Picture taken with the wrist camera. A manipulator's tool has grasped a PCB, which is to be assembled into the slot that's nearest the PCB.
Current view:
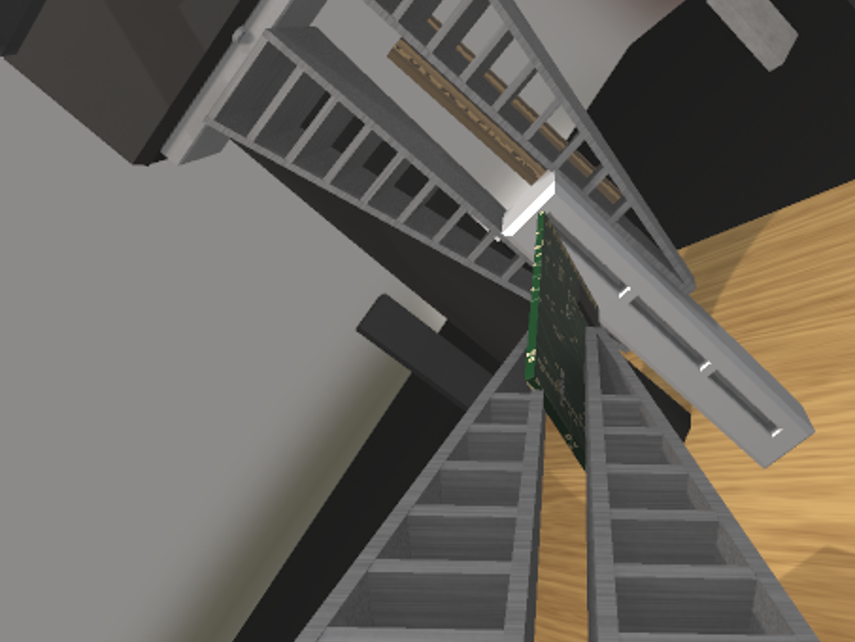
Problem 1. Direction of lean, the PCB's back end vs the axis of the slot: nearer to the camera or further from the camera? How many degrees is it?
1.4° further

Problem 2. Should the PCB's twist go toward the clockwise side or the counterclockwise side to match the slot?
counterclockwise

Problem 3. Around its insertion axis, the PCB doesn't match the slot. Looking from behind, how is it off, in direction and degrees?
Clockwise by 17.6°

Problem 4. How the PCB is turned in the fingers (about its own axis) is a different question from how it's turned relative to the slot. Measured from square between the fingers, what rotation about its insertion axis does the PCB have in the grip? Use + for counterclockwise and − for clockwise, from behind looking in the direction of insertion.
28.4°

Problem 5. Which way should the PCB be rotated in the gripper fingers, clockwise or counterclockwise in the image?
Clockwise

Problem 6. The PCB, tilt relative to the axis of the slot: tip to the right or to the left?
Right

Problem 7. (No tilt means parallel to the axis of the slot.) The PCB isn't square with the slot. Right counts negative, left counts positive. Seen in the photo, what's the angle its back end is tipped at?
1.6°

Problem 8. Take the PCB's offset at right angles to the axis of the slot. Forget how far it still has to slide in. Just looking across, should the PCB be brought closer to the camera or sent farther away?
farther away

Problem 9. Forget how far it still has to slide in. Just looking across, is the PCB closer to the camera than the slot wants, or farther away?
closer

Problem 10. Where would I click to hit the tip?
[569, 261]

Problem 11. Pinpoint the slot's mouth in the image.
[585, 255]

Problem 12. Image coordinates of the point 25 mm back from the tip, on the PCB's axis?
[569, 314]

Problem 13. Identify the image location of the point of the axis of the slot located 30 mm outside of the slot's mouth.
[592, 310]

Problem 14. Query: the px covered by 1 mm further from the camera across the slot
3.8

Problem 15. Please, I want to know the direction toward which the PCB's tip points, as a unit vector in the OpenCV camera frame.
[0.00, -0.52, 0.85]

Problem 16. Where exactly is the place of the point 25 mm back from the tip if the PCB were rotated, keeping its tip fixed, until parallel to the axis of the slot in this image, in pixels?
[572, 311]

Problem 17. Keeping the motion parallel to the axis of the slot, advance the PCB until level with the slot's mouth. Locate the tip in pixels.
[567, 234]
